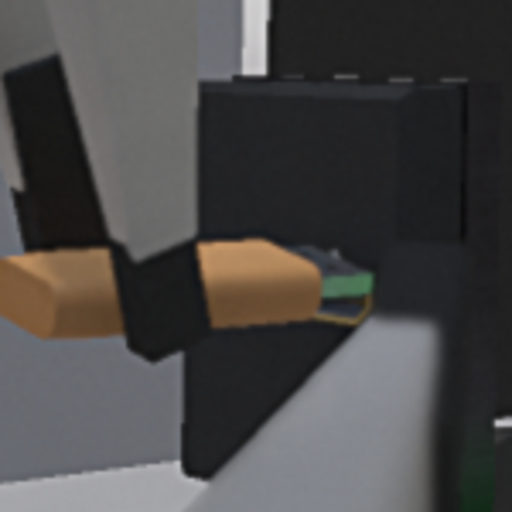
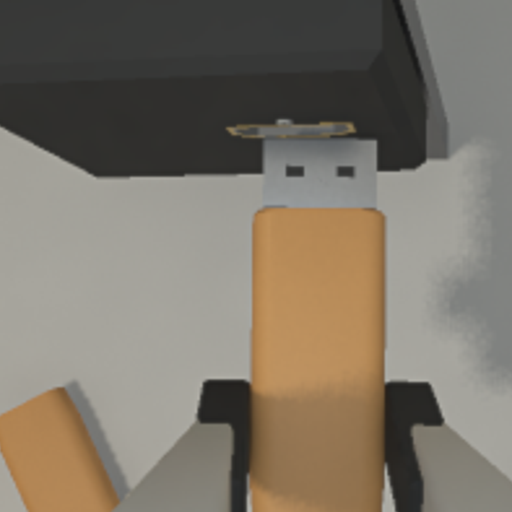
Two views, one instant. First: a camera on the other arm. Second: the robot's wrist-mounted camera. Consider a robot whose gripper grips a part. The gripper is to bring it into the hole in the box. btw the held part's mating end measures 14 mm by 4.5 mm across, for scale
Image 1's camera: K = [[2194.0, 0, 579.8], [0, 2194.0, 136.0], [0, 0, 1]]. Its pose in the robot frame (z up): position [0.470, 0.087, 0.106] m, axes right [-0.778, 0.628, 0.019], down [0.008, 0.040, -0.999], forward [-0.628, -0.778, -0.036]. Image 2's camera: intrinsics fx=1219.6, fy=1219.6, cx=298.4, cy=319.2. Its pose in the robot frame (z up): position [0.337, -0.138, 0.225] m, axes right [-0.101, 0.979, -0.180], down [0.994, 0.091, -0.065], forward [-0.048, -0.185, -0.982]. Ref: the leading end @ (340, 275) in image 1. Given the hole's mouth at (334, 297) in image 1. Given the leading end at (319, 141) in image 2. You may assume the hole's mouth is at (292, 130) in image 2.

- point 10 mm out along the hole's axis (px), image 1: (275, 301)
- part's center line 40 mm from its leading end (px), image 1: (84, 293)
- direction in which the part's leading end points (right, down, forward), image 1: [0.72, -0.01, 0.70]
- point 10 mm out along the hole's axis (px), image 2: (291, 208)
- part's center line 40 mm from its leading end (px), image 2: (317, 462)
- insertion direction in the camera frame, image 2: [0.01, -1.00, 0.06]
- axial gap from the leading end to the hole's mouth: 2.2 mm
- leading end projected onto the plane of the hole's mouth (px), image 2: (320, 123)
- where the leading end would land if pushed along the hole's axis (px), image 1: (353, 274)
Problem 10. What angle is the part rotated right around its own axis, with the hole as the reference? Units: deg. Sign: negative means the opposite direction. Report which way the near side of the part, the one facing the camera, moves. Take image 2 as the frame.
11
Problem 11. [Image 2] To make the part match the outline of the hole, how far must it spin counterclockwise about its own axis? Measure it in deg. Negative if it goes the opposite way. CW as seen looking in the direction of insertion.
11
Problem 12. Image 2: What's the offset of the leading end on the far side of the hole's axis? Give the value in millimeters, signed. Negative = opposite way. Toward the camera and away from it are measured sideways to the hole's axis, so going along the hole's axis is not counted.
-4.1
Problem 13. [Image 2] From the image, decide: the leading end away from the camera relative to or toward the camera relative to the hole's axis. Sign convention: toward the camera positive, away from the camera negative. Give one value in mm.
4.1
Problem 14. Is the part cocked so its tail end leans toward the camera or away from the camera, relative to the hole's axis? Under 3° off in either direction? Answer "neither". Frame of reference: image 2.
neither
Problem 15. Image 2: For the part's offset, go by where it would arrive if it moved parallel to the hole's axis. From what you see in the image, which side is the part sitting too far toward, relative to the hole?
The right
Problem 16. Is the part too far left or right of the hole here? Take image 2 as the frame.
right
